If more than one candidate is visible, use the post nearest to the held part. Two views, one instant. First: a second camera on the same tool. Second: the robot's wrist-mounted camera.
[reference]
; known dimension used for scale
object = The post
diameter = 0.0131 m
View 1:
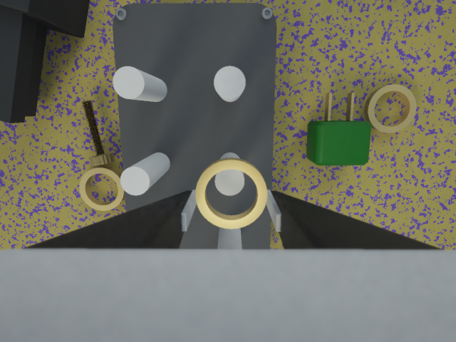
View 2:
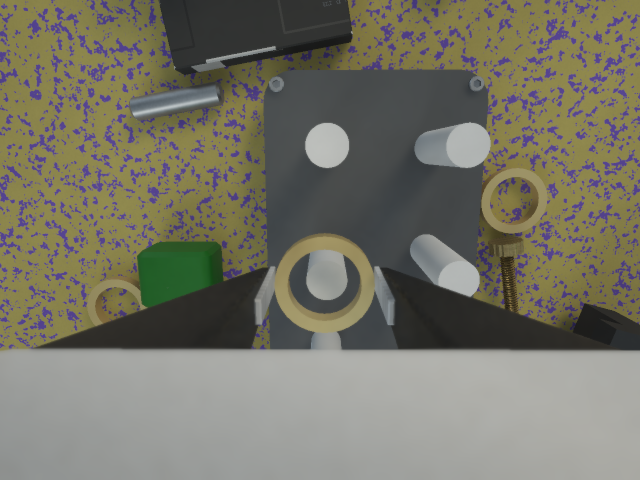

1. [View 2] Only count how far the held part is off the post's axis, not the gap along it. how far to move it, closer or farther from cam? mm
farther, 2 mm
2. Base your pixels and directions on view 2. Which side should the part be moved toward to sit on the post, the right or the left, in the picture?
right
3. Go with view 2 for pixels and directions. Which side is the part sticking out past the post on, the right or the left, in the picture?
left
